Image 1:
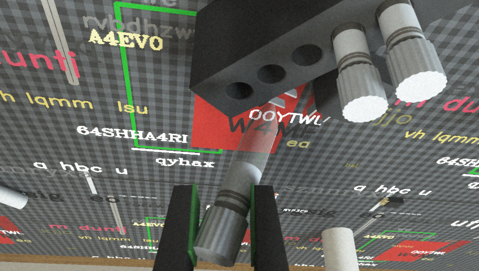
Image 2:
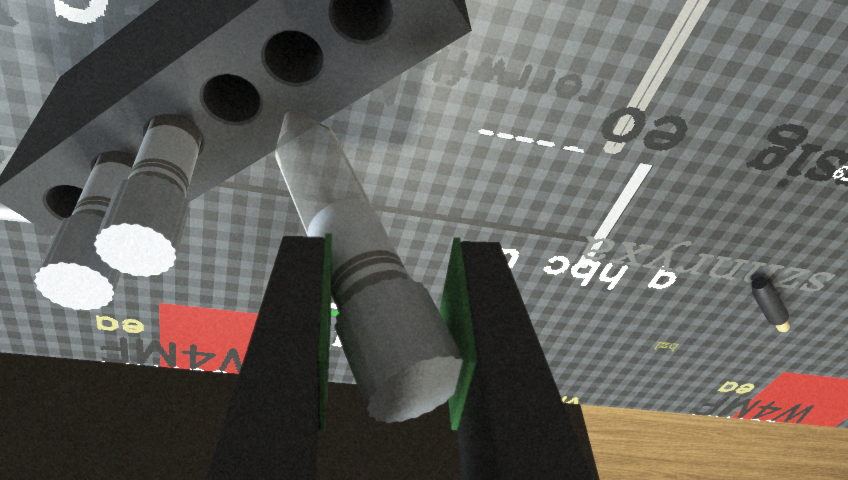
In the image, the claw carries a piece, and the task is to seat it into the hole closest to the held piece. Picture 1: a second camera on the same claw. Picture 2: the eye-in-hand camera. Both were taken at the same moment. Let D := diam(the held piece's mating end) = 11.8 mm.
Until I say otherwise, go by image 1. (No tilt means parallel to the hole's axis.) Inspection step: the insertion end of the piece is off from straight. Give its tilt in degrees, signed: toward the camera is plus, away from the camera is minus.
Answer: -3°

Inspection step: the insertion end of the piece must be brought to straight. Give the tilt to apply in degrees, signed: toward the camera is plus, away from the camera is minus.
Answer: 3°

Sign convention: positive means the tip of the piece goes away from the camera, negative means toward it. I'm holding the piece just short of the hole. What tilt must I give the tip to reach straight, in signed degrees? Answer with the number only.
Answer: -3

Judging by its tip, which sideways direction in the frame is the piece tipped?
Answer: Right

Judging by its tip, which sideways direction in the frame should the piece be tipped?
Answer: Left

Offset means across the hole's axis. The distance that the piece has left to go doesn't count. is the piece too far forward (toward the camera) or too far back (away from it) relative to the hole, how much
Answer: too far forward, 2 mm

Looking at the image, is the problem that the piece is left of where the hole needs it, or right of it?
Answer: It's left of it.

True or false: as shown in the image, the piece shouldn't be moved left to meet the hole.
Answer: True
